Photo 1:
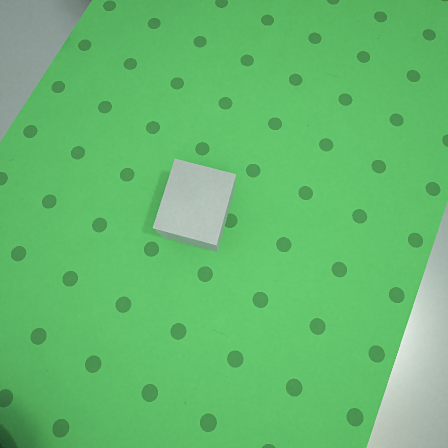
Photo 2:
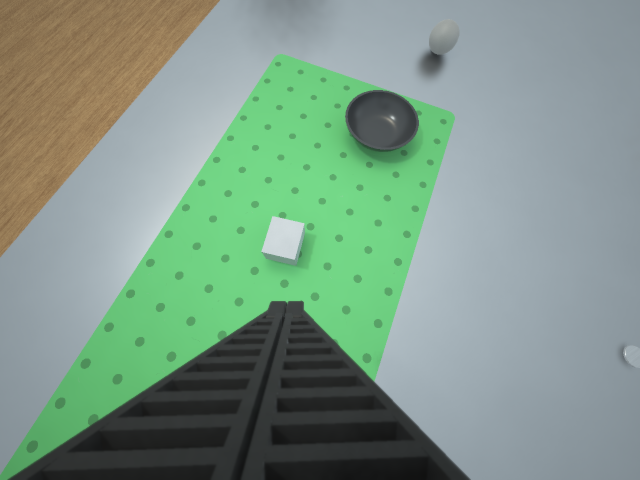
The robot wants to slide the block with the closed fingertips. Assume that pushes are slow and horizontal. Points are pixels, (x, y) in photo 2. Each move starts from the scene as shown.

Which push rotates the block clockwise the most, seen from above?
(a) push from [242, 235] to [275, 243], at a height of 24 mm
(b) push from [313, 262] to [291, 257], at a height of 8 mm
(b)
